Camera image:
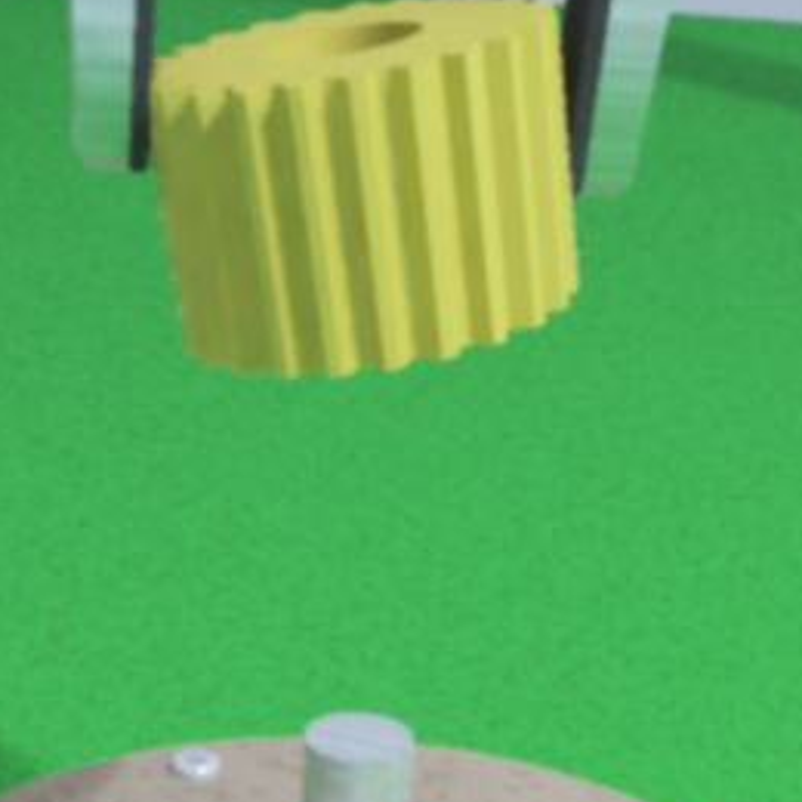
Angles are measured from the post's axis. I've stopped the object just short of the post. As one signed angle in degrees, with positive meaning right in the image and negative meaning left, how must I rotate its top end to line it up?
11°
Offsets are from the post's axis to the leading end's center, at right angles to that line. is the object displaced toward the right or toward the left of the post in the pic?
toward the left
